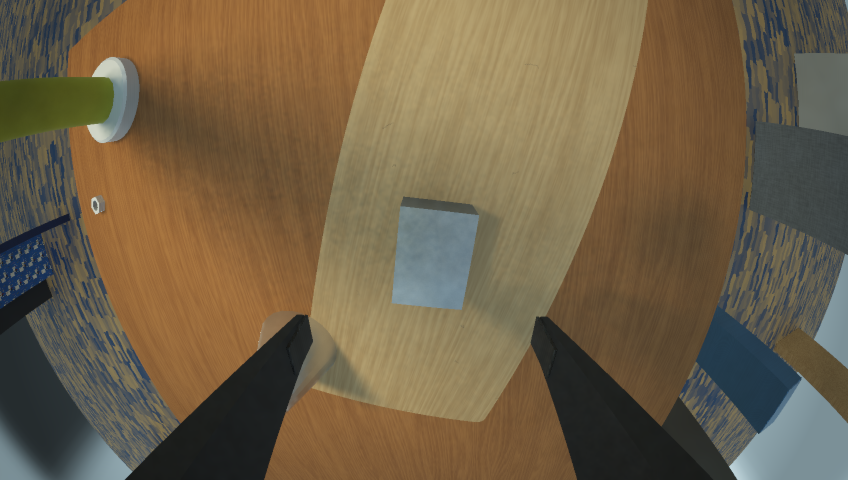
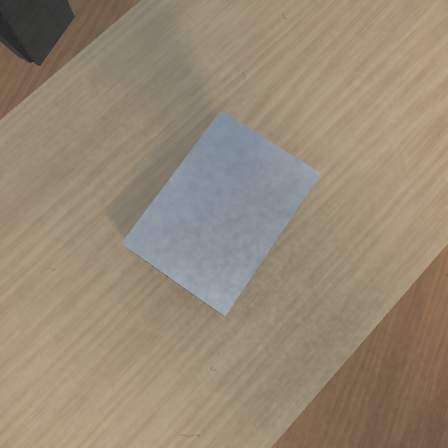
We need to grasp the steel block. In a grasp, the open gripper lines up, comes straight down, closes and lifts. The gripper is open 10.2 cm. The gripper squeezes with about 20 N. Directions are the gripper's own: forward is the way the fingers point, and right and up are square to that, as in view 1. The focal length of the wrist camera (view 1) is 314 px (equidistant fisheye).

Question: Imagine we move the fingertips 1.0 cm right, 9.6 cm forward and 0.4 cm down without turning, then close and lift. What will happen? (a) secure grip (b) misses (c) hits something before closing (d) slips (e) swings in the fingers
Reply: a

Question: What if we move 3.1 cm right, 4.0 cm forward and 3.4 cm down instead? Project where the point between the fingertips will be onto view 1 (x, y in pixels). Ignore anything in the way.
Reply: [472, 338]

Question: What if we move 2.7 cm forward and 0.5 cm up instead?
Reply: [422, 294]
